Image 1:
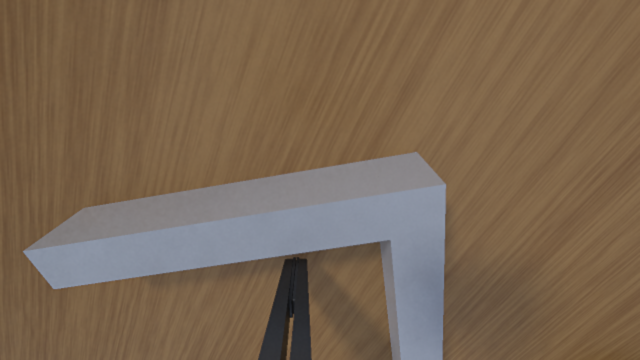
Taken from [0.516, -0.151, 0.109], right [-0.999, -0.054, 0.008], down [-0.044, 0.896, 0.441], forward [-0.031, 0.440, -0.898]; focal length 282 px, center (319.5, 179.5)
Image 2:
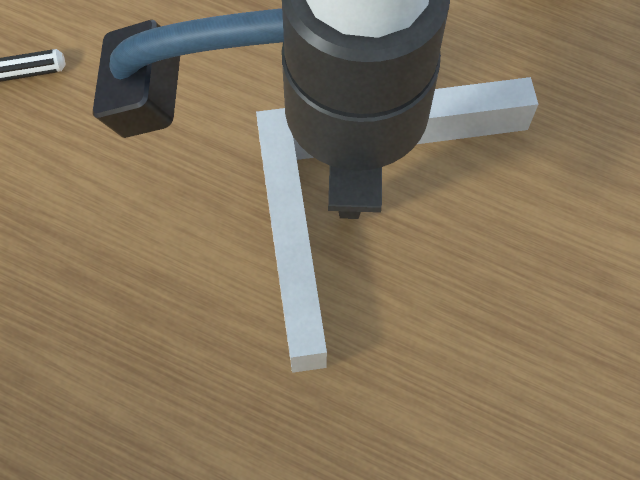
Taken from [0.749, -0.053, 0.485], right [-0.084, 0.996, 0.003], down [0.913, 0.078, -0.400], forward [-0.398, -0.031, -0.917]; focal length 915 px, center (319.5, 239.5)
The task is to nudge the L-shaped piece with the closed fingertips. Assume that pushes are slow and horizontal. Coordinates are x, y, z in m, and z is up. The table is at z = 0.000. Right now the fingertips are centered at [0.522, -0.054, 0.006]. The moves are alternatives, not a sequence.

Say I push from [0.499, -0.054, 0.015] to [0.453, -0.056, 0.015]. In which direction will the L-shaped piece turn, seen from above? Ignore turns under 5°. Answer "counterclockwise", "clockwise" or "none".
none

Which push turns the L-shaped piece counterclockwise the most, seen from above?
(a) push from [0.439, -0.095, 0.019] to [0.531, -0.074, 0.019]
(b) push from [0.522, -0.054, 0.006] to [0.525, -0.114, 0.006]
(a)

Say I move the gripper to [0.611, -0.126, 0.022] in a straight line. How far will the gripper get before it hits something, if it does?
About 0.025 m

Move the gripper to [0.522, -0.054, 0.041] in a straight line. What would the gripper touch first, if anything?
Nothing

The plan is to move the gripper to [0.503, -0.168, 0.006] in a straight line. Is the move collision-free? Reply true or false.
false

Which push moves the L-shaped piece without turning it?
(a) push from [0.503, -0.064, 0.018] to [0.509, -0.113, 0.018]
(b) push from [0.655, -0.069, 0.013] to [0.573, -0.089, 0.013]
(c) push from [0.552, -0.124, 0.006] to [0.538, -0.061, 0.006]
(a)

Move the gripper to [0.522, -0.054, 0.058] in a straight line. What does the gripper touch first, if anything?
Nothing

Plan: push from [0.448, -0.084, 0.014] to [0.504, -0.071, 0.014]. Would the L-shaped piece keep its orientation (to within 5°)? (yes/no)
no

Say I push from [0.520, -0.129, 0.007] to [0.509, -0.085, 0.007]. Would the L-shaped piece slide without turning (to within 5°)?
Yes.
